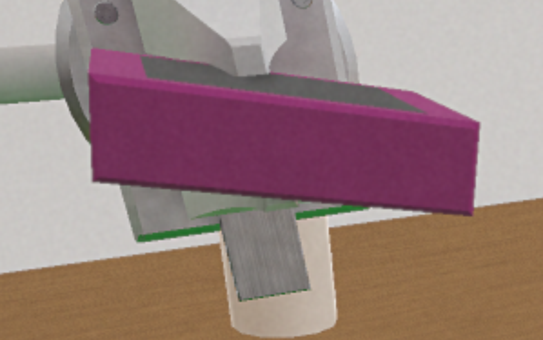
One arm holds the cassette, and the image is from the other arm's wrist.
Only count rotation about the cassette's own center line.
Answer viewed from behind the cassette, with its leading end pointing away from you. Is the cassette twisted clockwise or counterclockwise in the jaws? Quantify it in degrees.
13° counterclockwise

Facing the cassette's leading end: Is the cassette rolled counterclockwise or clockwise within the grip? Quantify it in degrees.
13° clockwise
